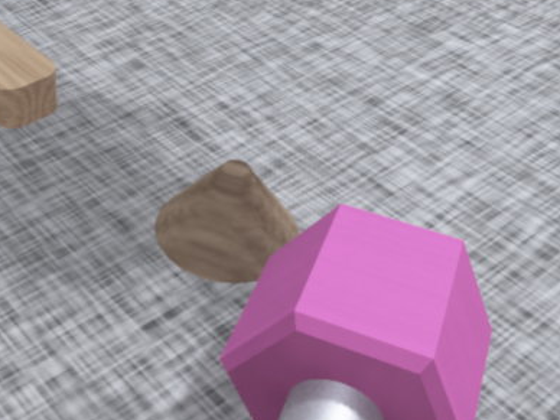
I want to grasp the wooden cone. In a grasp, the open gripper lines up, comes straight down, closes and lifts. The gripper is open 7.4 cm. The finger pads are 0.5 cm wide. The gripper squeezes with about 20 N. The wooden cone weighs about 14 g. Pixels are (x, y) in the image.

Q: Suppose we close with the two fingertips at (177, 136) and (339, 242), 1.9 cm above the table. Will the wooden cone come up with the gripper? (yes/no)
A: no
